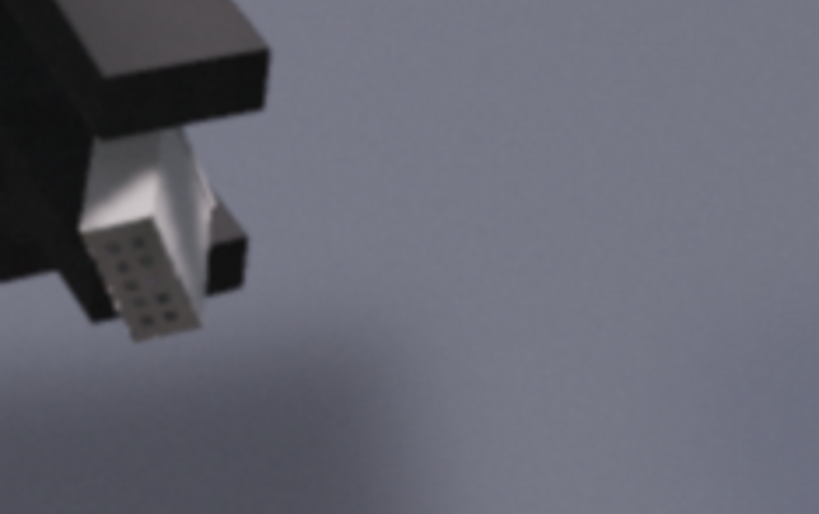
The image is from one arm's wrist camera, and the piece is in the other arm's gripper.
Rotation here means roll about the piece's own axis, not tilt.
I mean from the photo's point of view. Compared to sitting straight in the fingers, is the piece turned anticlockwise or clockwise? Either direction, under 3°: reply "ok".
anticlockwise

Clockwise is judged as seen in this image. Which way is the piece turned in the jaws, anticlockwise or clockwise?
anticlockwise

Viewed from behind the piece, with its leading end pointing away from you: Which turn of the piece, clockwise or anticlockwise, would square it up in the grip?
anticlockwise

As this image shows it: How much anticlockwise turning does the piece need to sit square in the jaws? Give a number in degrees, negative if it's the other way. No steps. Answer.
-22
